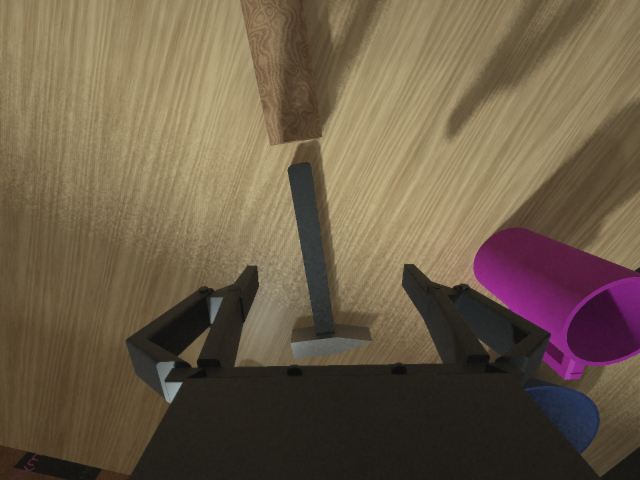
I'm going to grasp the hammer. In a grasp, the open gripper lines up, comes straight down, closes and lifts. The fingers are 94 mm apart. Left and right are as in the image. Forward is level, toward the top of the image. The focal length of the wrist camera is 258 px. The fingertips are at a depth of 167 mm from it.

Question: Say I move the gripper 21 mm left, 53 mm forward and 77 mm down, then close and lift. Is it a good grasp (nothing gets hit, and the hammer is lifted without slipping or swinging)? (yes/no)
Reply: no

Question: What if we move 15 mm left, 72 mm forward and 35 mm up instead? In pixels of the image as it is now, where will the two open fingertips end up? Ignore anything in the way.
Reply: [192, 163] and [414, 162]

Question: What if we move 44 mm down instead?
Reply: [269, 250] and [385, 249]
